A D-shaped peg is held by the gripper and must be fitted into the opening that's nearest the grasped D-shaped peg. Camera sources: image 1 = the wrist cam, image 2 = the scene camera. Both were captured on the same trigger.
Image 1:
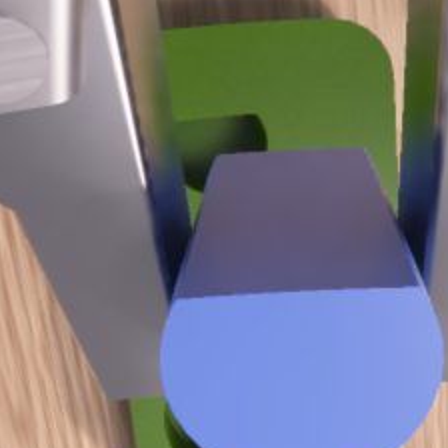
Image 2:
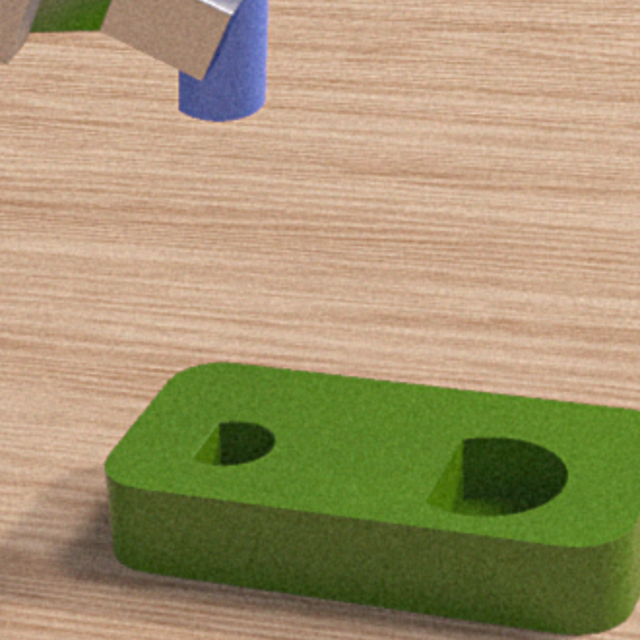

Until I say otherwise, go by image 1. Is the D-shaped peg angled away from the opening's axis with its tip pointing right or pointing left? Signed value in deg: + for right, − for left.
+6
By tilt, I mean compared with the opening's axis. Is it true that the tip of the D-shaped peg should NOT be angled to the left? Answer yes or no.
no
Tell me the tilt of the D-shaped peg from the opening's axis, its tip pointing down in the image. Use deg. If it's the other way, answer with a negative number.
-8
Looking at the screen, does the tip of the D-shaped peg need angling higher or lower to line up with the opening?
Lower
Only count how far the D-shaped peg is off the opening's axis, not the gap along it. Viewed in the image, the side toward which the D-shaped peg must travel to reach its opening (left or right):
Left
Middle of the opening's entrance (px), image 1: (216, 145)
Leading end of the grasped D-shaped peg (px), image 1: (293, 197)
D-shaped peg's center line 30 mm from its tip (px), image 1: (300, 340)
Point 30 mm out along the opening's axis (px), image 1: (228, 162)
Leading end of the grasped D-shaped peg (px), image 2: (218, 96)
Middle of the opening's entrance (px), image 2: (229, 442)
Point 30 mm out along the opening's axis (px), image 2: (217, 279)
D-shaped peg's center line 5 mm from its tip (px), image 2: (218, 67)
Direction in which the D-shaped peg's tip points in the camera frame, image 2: [0.00, 0.72, 0.69]
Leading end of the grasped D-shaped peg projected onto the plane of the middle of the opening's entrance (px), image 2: (241, 432)
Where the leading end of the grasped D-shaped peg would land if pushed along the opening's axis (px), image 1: (241, 147)
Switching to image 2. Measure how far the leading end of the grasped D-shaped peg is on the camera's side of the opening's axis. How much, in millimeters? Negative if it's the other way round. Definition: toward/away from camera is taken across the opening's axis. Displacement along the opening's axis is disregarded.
-3.2
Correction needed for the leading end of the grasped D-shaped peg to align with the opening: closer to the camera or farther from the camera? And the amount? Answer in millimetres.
Closer, 3.2 mm
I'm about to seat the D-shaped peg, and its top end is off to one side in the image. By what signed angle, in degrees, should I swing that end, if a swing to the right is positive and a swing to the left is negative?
-4°
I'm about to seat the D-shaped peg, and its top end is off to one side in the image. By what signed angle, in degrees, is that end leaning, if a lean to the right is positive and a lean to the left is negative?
4°
